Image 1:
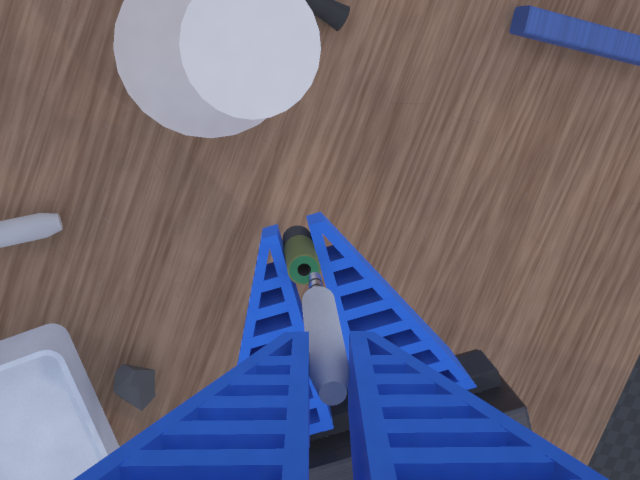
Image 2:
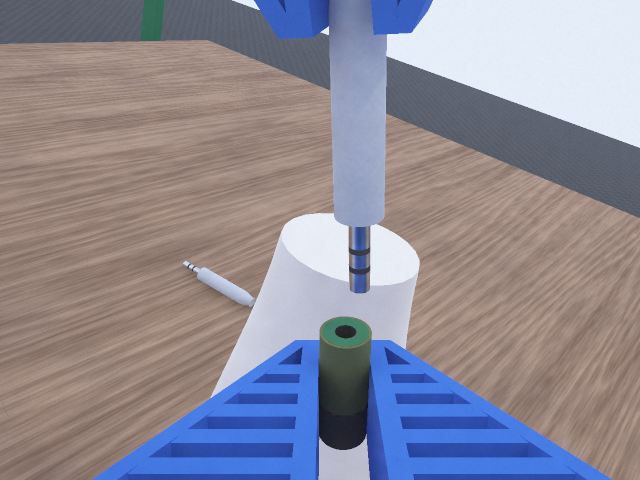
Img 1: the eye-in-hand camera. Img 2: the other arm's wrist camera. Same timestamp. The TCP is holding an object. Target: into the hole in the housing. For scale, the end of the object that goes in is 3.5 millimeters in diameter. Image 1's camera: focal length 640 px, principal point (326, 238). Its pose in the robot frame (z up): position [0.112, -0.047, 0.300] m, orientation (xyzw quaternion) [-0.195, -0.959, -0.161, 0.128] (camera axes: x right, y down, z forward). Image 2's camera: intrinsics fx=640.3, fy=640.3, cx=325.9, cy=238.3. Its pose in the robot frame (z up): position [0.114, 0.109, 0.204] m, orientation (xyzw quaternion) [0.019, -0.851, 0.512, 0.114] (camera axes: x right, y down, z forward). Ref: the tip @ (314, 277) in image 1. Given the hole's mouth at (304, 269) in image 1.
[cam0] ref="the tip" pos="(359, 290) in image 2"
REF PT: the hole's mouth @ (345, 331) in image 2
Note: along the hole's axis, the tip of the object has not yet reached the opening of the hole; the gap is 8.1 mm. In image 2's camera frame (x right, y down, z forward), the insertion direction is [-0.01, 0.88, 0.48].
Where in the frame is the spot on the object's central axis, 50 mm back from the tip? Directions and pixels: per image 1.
(331, 387)
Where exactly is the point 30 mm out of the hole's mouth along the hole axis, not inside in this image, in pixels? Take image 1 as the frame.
(316, 321)
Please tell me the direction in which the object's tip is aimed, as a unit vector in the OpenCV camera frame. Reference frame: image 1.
[-0.08, -0.35, 0.93]
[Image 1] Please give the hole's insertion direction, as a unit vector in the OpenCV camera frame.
[-0.12, -0.35, 0.93]
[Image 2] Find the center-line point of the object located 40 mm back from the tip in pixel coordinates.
(358, 45)
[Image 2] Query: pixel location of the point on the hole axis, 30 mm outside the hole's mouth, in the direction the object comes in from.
(350, 170)
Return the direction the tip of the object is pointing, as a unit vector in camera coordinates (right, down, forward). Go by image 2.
[0.03, 0.88, 0.48]
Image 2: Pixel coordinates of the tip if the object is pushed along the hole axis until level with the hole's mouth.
(358, 329)
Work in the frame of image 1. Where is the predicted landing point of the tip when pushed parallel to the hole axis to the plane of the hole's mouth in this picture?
(311, 265)
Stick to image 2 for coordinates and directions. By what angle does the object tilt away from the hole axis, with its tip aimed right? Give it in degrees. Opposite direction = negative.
+2
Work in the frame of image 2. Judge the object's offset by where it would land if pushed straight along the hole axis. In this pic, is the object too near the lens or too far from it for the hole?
Too far
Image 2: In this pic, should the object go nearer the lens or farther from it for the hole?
Nearer
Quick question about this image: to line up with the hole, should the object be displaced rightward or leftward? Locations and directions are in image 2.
It should be displaced leftward.
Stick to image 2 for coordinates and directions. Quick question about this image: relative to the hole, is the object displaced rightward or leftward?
It's displaced rightward.
